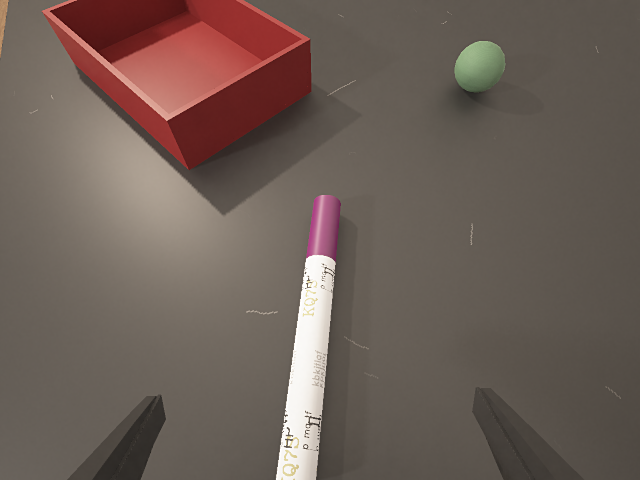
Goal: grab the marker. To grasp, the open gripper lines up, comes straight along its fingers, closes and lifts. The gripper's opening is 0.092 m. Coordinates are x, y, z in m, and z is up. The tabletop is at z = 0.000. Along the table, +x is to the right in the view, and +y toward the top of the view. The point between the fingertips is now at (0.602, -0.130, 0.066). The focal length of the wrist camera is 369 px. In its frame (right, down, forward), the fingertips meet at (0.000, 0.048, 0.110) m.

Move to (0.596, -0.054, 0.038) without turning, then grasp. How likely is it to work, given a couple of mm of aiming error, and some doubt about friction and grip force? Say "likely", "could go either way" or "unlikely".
unlikely
